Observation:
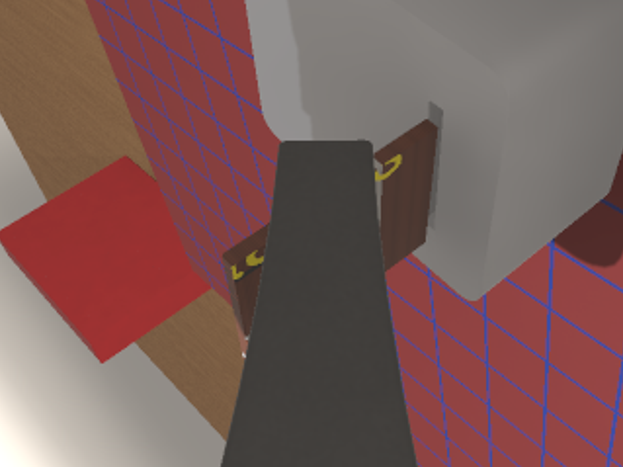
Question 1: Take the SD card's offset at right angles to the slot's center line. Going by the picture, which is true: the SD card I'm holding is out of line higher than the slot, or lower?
lower
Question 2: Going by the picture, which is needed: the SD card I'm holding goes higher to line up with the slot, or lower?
higher
